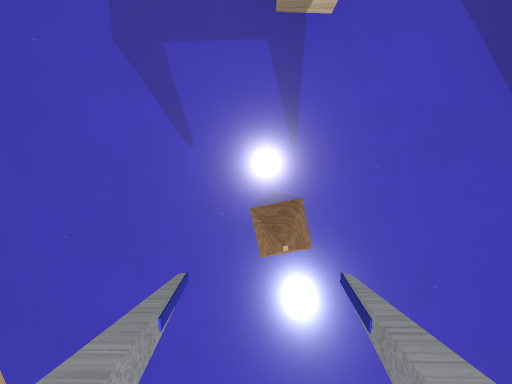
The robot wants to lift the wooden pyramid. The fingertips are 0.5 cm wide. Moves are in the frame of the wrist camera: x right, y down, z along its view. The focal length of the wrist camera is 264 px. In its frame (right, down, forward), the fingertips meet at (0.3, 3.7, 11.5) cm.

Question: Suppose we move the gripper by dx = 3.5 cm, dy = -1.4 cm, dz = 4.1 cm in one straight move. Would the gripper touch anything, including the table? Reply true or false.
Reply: false

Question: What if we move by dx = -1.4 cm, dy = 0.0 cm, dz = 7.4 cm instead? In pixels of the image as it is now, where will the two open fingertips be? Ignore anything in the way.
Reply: (194, 243) and (286, 243)

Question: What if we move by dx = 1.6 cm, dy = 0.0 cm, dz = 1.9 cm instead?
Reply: (229, 265) and (359, 265)
